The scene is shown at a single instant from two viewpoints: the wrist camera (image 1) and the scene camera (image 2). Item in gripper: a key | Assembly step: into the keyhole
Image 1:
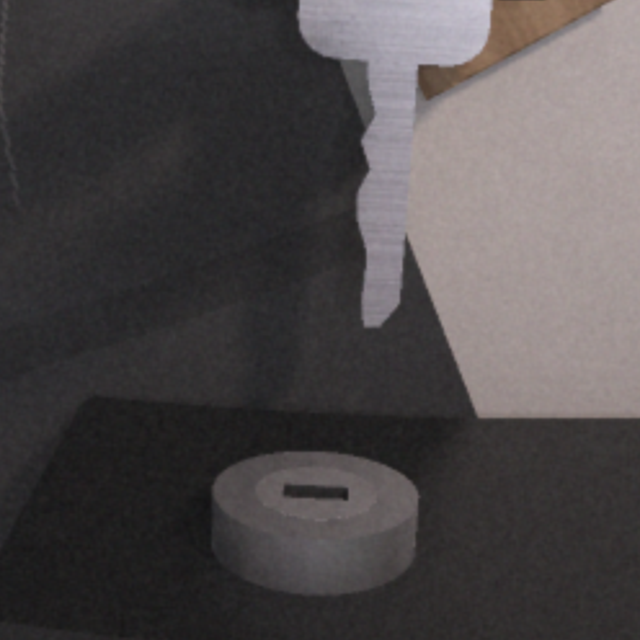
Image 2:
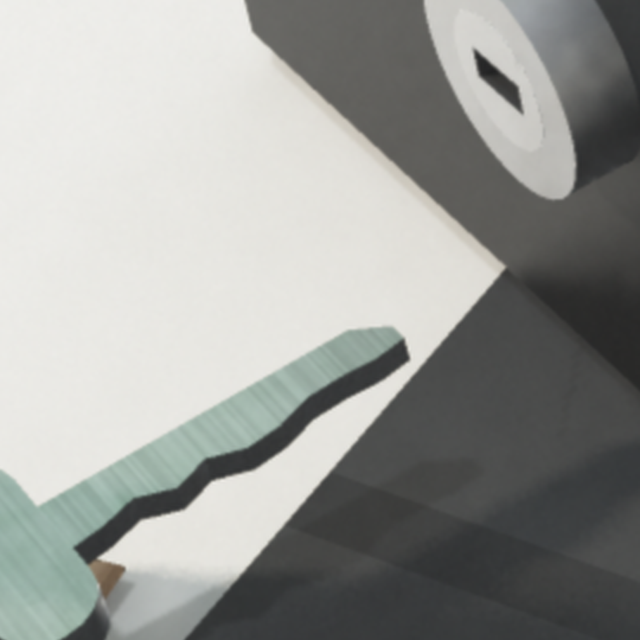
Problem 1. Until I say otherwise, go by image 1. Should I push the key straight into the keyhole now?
Not yet. Tilt the key's tail end 2.1 deg towards the camera, pivoting on its tip. Move the key 4.9 mm left and 25.6 mm towards the camera. Then slide it straight in.
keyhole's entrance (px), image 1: (315, 492)
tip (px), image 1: (371, 323)
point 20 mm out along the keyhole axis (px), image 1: (325, 307)
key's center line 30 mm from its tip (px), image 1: (390, 72)
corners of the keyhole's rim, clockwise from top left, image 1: (283, 484), (348, 487), (348, 500), (282, 497)
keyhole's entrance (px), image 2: (498, 81)
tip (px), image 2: (402, 342)
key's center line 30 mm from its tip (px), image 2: (73, 531)
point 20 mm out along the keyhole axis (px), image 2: (274, 199)
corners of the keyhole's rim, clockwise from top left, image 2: (472, 45), (519, 86), (525, 117), (478, 76)
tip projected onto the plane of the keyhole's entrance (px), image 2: (508, 283)
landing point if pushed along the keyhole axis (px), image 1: (366, 403)
